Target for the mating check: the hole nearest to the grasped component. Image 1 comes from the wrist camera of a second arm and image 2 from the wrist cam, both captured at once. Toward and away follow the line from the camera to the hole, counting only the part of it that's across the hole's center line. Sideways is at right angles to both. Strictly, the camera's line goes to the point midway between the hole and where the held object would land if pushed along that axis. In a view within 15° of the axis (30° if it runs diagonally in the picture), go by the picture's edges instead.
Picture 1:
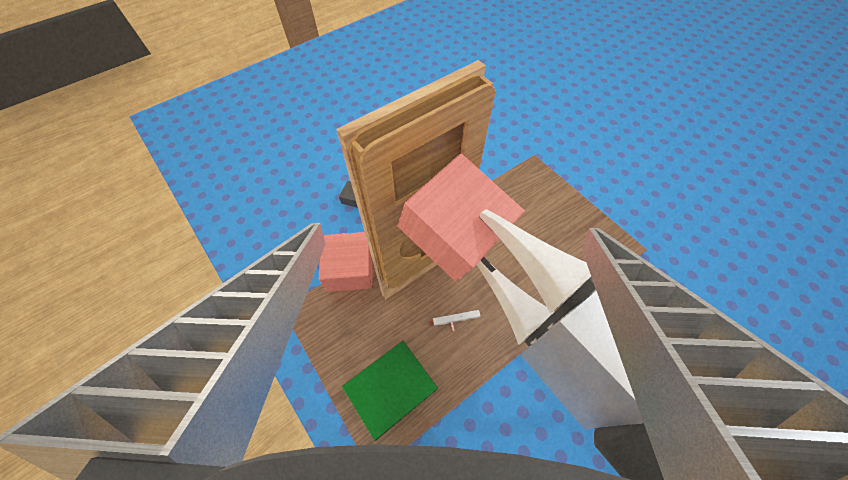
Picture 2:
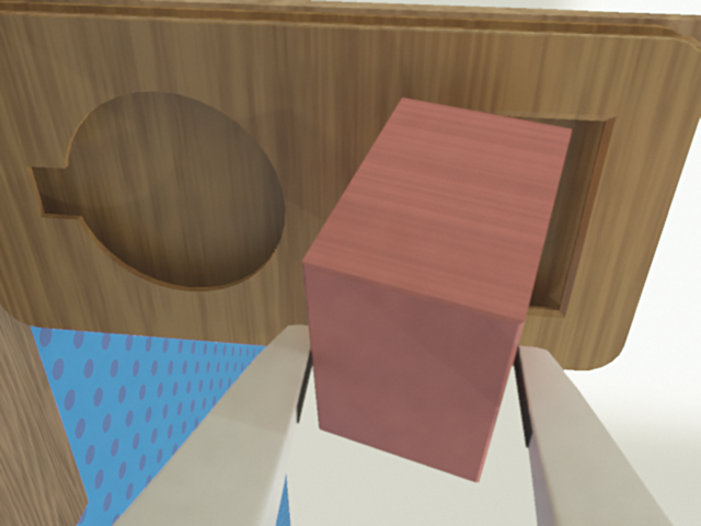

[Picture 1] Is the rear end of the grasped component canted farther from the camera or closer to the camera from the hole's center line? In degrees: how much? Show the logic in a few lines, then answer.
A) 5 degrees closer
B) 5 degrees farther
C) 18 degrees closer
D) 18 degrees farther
If it were straight, the grasped component would be seen about 61° from end-on
It's seen about 79° from end-on
Its rear end leans 79 - 61 = 18° farther from the camera, so its leading end points closer to the camera
So: D
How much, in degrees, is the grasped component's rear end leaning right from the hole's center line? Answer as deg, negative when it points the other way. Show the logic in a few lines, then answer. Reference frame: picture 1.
Leading end at [427, 190]
50 mm back along its center line: [476, 235]
If it were straight, that would be at [471, 236]
The difference has a component of 3.7 px right
At about 1.41 px/mm, that's 3.7 / 1.41 = 2.6 mm
Its rear end leans asin(2.6 / 50) = 3° that way, so its leading end points left
So: 3
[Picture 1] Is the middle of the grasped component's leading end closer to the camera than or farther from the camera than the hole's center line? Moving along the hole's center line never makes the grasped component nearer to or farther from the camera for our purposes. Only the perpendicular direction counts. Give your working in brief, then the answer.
Picture 1: leading end at [427, 190], hole at [430, 165]
Picture 2: leading end at [470, 206], hole at [502, 221]
Let g be the gap along the axis, d the offset away from picture 1's camera, and s the offset to the right in picture 1
s ≈ -14.5 mm
In picture 1 it looks 11.7 mm out along the axis: 0.85 g + 0.53 d + 0.02 s = 11.7
In picture 2 it looks -7.8 mm across the axis (right is positive): -0.98 d + 0.2 s = -7.8
Solving: g = 11.0 mm, d = 5.0 mm
So: farther
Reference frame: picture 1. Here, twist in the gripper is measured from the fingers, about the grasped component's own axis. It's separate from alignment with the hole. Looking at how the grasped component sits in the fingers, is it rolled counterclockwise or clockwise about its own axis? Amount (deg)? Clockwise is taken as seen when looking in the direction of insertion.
counterclockwise, 2 degrees
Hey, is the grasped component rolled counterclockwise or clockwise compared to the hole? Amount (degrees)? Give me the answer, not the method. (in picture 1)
clockwise, 1 degree
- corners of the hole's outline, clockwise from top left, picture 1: [392, 163], [466, 122], [460, 166], [396, 204]
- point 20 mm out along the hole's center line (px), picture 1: [447, 181]
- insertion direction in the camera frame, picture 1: [-0.59, -0.70, 0.40]
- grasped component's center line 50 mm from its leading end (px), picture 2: [417, 342]
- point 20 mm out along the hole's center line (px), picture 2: [509, 258]
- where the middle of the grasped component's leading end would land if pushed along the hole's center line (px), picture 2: [468, 187]
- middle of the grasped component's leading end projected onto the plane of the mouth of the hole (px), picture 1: [419, 181]
